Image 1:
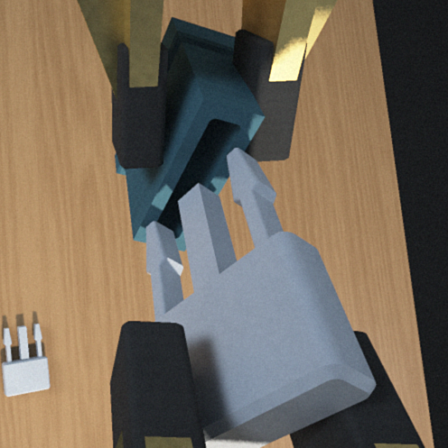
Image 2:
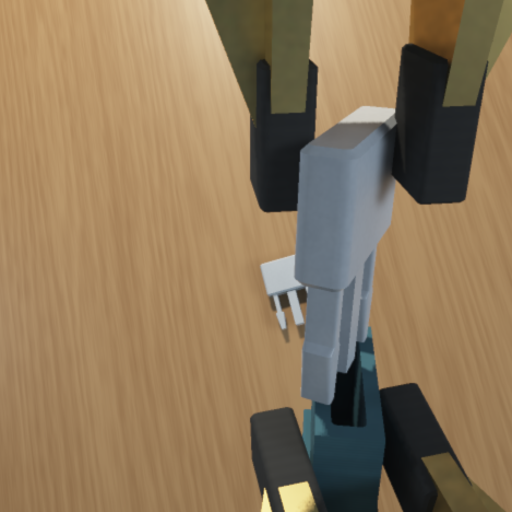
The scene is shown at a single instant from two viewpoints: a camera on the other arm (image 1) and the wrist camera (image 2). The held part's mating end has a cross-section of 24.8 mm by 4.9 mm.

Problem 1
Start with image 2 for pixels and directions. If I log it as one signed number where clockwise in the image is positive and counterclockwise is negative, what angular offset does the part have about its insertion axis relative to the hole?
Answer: 19°
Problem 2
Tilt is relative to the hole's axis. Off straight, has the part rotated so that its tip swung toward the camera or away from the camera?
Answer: Toward the camera
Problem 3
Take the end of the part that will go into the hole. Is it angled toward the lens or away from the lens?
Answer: Toward the lens
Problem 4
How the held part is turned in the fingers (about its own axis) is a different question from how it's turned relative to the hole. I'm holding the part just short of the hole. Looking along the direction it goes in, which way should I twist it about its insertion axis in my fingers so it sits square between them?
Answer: Counterclockwise
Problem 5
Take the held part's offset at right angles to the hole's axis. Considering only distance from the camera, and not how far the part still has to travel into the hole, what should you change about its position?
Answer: Move it closer to the camera
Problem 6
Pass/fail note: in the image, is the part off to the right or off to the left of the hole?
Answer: Off to the left
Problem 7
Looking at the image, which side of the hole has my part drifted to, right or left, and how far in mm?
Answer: Left, 2 mm
